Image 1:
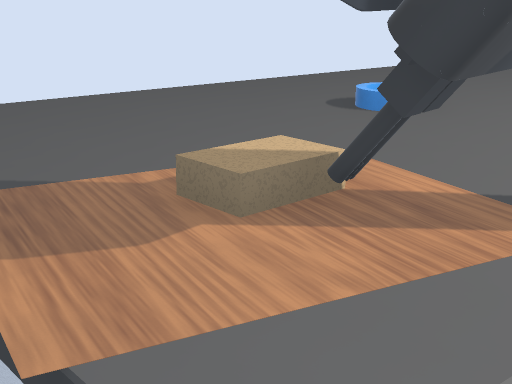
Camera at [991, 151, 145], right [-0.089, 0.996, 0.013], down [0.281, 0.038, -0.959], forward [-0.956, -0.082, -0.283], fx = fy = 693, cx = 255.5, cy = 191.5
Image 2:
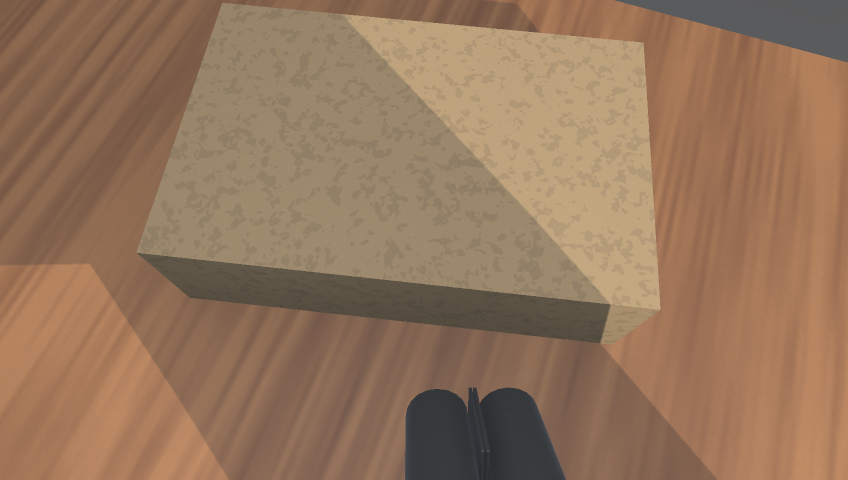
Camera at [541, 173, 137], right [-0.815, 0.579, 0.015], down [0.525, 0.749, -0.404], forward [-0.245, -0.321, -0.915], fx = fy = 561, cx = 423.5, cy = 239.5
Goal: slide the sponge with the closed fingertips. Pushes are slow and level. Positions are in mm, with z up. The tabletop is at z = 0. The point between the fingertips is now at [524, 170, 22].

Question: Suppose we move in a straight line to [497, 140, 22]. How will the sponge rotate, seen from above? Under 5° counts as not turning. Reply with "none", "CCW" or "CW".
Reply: CCW
